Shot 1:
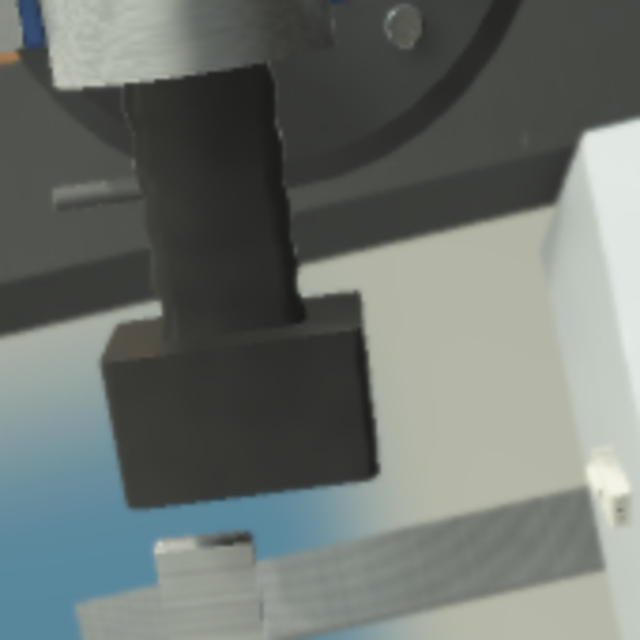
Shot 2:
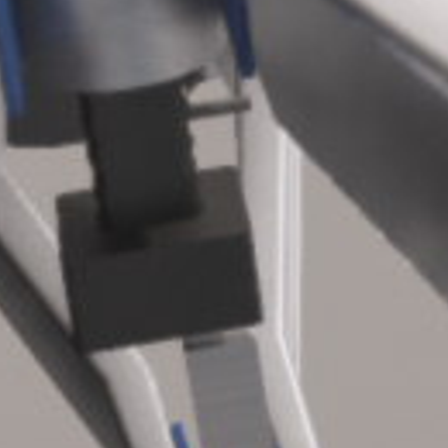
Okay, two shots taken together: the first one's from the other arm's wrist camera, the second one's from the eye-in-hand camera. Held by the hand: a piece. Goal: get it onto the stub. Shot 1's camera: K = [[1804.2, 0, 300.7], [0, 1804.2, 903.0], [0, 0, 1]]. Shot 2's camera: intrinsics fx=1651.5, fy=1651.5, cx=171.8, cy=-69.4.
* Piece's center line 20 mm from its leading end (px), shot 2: (136, 123)
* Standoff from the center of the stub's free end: 5 mm
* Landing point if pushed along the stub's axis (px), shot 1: (263, 531)
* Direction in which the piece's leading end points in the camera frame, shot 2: [0.13, 0.92, 0.36]
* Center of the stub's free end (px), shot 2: (218, 335)
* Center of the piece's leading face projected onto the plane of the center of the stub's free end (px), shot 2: (172, 342)
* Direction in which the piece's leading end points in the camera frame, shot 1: [0.13, 0.86, 0.49]
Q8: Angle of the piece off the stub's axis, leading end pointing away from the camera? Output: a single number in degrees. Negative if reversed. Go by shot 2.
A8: -1
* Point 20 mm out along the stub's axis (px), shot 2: (188, 160)
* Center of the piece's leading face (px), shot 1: (255, 470)
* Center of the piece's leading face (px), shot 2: (165, 304)
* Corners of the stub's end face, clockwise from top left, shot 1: (162, 539), (245, 530), (244, 534), (160, 543)
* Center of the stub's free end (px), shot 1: (203, 537)
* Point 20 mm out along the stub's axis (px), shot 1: (161, 256)
